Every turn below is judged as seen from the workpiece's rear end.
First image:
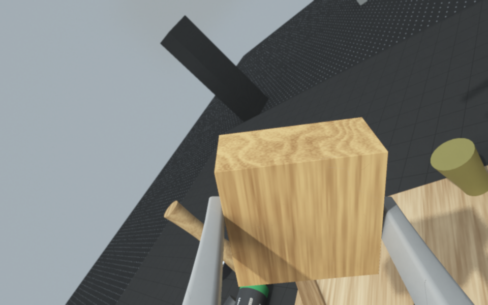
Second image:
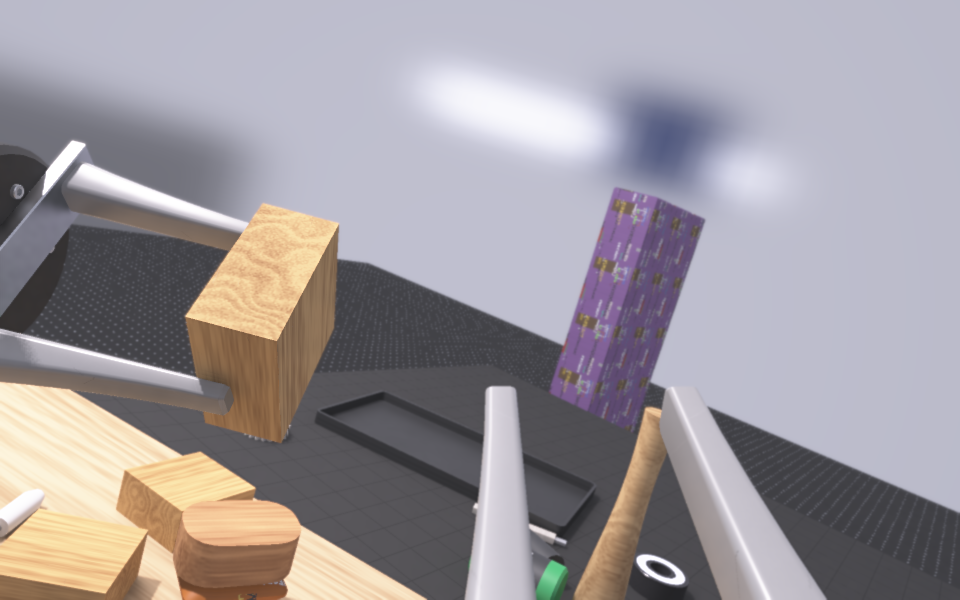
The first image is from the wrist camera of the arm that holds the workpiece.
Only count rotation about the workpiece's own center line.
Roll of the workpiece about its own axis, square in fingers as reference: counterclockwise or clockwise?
Counterclockwise

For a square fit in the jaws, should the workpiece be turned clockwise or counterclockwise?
Clockwise
